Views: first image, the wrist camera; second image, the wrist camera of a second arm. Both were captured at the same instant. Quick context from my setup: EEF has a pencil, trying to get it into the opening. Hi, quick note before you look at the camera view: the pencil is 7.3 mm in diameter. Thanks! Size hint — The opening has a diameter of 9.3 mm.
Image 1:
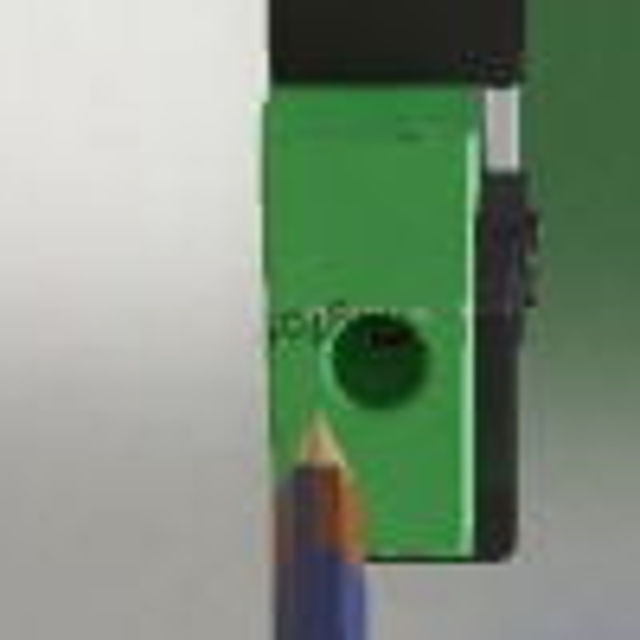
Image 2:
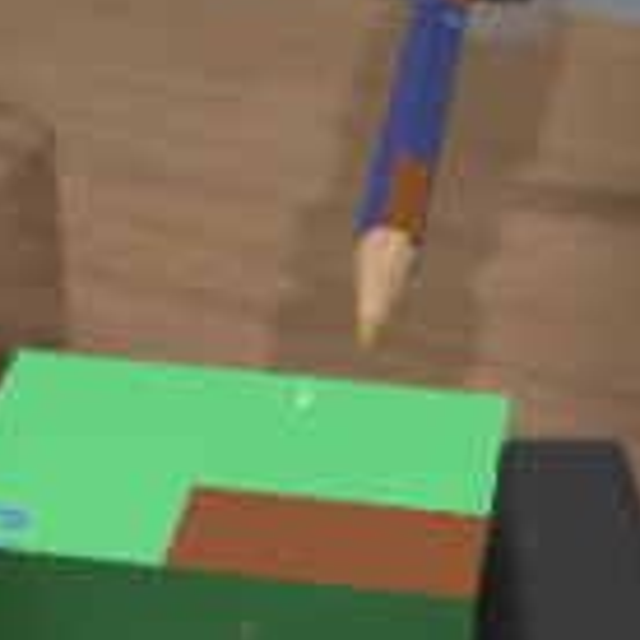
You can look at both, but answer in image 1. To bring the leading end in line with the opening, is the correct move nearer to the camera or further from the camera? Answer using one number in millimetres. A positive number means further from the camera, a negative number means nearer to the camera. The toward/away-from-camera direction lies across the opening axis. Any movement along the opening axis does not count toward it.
5
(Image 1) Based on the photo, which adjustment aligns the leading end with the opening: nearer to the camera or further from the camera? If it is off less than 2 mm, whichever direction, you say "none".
further
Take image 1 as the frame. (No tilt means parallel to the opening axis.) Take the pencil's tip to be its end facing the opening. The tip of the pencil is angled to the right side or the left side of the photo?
It is angled to the left side.
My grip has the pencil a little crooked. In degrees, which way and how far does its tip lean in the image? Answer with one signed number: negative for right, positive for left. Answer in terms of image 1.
3°
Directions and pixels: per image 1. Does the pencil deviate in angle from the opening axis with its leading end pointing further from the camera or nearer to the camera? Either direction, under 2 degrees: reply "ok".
ok
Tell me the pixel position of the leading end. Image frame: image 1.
(318, 415)
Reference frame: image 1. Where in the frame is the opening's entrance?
(377, 364)
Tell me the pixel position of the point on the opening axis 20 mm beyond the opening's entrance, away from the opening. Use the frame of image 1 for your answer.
(370, 445)
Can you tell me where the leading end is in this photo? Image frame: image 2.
(364, 348)
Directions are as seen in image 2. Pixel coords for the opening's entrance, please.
(255, 459)
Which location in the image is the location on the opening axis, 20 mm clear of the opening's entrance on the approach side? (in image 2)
(297, 340)
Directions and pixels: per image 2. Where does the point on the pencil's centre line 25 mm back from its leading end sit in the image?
(394, 216)
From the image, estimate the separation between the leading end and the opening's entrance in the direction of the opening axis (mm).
27 mm
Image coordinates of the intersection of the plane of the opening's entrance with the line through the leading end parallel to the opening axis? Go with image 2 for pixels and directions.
(317, 507)
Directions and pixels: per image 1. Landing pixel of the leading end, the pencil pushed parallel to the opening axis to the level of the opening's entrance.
(332, 308)
